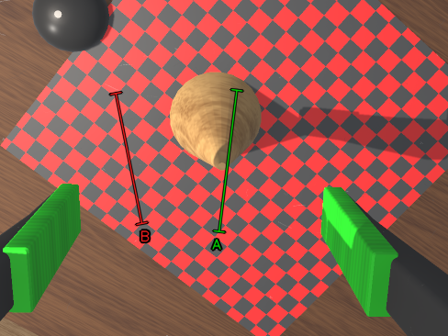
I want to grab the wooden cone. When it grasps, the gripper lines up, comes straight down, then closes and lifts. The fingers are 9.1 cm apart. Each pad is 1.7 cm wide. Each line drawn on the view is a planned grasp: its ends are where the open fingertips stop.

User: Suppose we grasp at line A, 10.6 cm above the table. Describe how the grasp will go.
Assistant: It's held firmly, and lifts cleanly.
